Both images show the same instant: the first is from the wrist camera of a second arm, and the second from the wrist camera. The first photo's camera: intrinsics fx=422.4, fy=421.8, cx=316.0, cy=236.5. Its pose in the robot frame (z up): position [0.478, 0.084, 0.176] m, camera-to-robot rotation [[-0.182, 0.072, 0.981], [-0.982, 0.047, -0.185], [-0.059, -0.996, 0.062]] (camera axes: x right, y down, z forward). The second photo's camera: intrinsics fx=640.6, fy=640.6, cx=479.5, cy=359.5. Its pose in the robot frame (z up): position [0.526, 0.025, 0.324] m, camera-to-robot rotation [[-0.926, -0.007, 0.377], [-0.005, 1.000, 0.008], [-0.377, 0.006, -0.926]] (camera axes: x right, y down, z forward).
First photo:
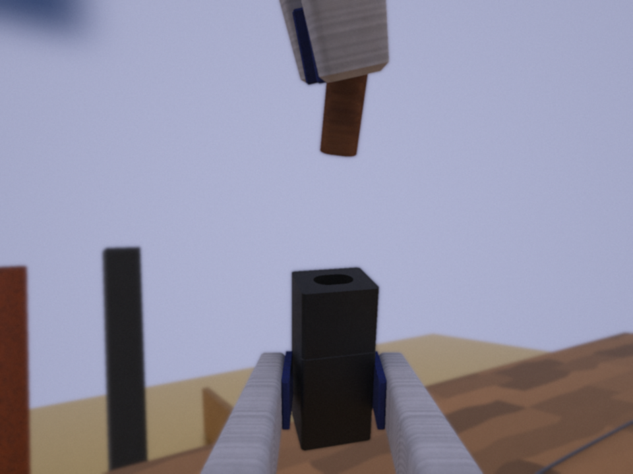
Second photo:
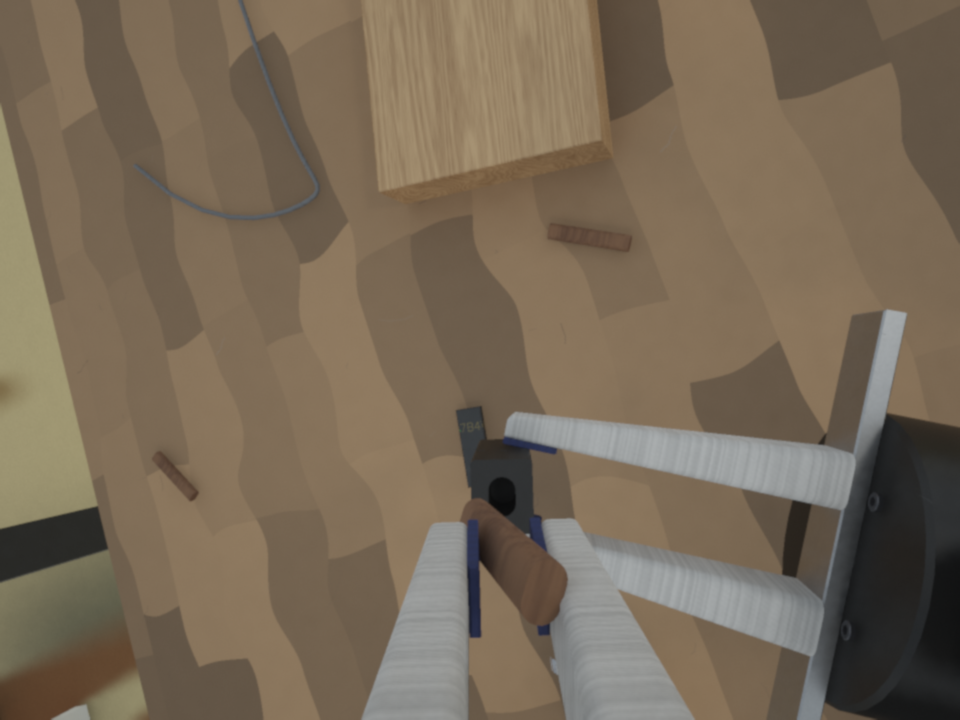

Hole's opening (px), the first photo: (333, 279)
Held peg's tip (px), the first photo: (338, 152)
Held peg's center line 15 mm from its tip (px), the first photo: (345, 87)
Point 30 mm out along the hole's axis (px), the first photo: (336, 157)
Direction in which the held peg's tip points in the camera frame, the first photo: [-0.09, 0.86, 0.50]
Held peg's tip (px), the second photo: (474, 520)
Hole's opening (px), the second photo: (502, 496)
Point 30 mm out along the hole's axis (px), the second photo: (499, 527)
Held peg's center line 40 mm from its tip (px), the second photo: (533, 581)
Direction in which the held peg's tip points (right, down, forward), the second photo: [-0.22, 0.02, 0.97]
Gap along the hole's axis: 30.9 mm
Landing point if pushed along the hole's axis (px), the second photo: (481, 490)
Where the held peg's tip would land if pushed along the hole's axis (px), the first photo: (335, 271)
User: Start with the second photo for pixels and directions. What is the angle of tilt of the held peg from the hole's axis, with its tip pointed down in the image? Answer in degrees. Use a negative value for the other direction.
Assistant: 1
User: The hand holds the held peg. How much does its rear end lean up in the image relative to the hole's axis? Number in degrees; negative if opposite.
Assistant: 1
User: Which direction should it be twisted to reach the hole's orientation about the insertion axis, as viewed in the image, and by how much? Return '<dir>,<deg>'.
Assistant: counterclockwise,19
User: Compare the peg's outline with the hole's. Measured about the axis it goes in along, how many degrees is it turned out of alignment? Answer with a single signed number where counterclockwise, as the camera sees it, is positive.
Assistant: -19 degrees
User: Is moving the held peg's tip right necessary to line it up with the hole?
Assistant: Yes
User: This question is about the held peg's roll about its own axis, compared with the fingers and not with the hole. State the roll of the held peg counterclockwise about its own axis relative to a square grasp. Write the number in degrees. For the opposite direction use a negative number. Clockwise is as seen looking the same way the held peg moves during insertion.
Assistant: -19
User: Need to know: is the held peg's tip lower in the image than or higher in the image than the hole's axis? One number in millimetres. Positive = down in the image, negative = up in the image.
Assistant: -1.7
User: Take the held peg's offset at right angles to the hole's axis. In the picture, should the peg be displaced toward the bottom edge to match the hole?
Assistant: Yes
